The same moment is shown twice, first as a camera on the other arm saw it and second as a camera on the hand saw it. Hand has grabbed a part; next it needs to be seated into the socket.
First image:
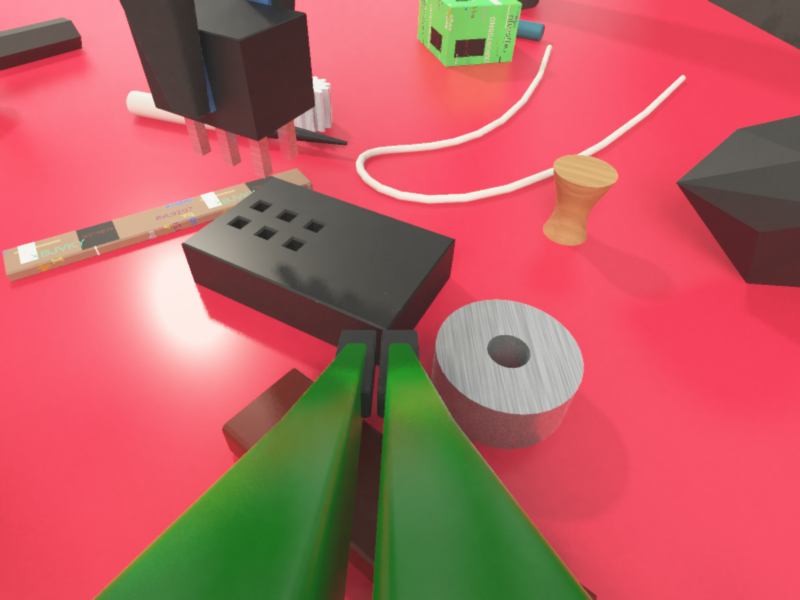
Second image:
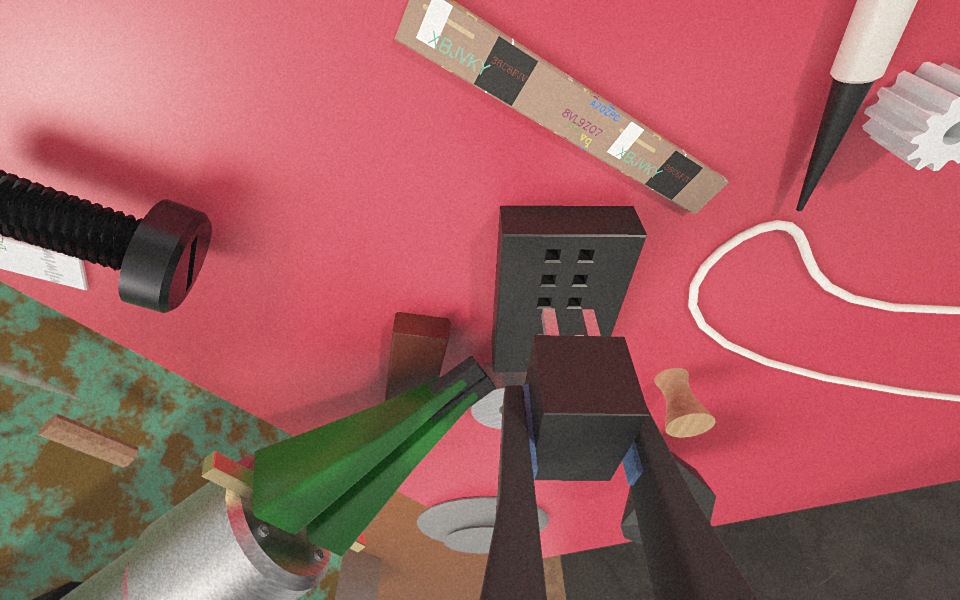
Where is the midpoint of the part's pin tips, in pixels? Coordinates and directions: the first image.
[246, 154]

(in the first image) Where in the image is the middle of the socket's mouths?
[277, 224]

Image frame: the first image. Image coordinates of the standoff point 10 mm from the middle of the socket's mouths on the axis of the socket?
[272, 200]

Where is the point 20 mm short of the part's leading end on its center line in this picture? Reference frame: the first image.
[232, 88]

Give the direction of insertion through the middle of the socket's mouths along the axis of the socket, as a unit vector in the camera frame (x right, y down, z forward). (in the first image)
[-0.04, 0.71, 0.70]

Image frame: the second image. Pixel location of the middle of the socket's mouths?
[565, 280]

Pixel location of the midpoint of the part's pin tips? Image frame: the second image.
[560, 338]

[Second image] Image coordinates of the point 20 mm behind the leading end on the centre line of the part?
[570, 390]

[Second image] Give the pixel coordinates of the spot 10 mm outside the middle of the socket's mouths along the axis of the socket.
[569, 299]

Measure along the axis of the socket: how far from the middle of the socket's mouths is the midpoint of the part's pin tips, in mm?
29.6 mm

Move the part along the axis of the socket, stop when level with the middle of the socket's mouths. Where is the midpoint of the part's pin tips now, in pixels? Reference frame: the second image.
[548, 277]

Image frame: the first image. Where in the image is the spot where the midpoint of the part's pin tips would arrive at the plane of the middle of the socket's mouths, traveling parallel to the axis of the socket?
[261, 231]

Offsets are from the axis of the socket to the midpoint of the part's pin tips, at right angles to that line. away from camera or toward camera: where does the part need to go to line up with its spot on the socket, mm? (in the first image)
away from camera, 3.4 mm

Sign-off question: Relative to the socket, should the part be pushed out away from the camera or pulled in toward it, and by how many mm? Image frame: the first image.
Out away from the camera, 3.4 mm

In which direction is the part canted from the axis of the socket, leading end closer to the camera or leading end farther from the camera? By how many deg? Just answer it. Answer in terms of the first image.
0°

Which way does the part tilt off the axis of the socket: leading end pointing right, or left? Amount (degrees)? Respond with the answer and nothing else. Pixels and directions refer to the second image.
1° right
